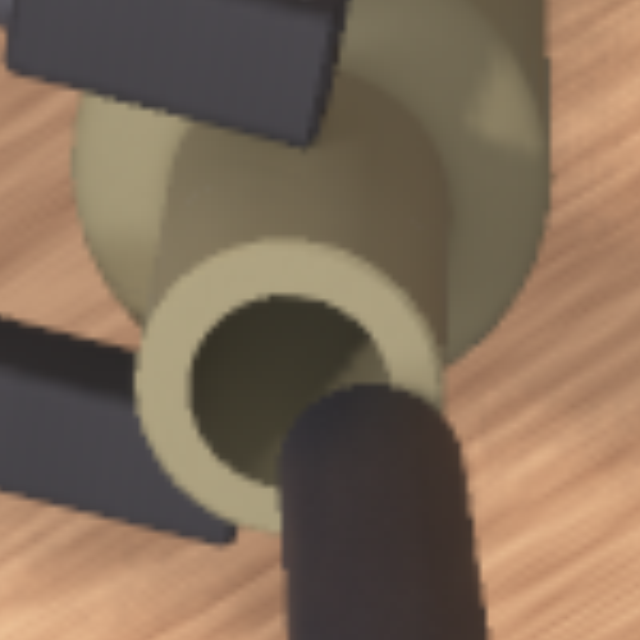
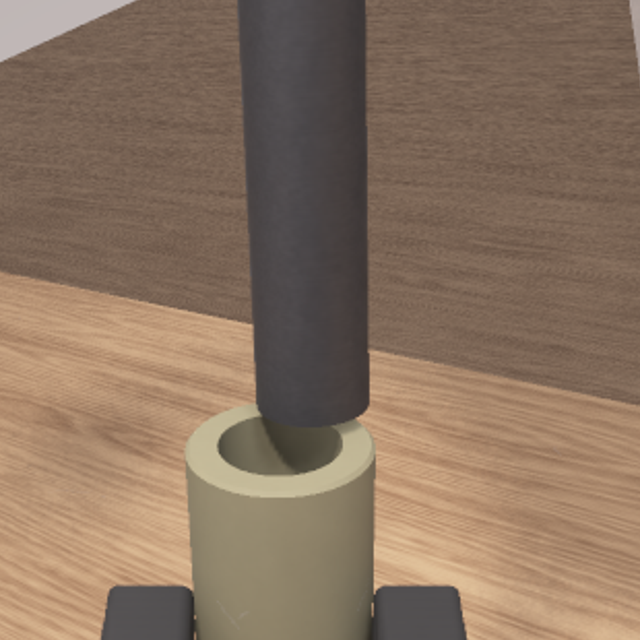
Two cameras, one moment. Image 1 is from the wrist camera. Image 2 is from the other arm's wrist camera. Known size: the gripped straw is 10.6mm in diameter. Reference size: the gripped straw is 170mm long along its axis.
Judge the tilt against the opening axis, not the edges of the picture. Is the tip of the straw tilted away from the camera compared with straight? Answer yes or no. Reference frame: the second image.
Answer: no
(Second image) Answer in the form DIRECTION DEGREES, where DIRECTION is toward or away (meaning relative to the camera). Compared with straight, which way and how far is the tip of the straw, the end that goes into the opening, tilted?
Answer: toward 3
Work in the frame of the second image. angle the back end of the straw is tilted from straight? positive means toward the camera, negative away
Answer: -3°
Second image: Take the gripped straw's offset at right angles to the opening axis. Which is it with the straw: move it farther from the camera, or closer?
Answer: Move it closer to the camera, 5.4 mm.
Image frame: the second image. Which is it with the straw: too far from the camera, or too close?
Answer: Too far from the camera, 5.4 mm.
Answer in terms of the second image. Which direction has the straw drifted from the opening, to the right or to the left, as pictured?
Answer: It has drifted to the right.
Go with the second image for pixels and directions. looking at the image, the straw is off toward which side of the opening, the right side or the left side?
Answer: the right side
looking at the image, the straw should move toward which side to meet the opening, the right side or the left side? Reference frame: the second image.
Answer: the left side
